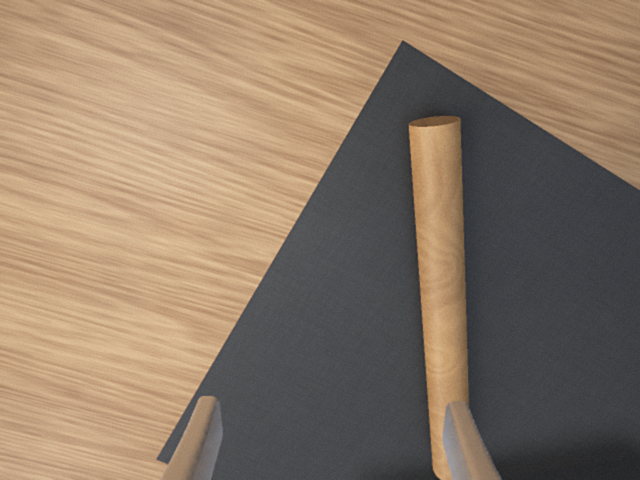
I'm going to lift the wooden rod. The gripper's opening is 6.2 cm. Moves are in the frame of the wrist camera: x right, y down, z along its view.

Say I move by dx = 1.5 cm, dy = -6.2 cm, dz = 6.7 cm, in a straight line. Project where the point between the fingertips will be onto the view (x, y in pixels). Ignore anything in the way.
(363, 210)

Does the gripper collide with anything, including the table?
No
